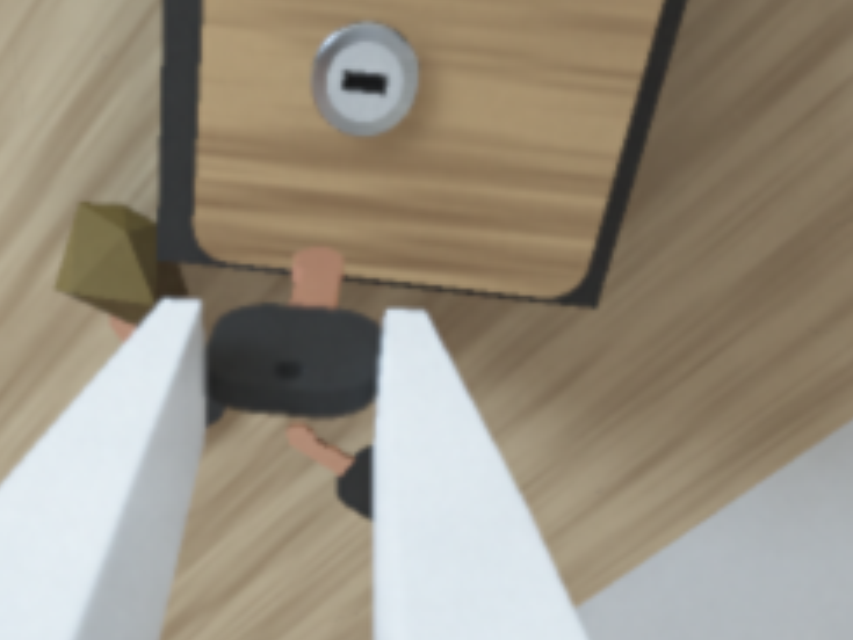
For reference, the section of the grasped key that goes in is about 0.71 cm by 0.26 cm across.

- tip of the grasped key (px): [320, 255]
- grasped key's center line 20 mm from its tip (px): [304, 318]
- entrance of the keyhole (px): [364, 82]
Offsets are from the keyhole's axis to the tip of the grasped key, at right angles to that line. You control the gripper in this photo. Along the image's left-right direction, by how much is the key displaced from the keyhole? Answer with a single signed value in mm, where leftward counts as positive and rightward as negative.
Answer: +5.5 mm
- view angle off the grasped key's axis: 23.8°
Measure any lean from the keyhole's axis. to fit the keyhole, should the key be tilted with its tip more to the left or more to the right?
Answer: left
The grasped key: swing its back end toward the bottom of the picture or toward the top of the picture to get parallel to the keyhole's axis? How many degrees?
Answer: 2.0° up
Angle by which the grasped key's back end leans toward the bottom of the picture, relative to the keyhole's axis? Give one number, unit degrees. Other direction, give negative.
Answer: 2.0
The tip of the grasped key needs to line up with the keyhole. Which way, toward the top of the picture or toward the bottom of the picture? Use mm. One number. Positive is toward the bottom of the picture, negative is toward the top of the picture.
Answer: -13.8
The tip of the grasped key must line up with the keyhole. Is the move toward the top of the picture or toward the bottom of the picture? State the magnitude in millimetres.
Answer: 13.8 mm up
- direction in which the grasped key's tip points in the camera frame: [0.15, -0.59, 0.79]
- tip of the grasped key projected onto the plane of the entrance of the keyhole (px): [329, 162]
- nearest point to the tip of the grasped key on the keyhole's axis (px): [364, 159]
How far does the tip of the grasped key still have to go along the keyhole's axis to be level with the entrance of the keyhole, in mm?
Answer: Hard to tell when looking along the axis: probably 42 to 62 mm. A side view would settle it.
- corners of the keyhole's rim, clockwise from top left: [343, 69], [389, 74], [385, 95], [340, 90]
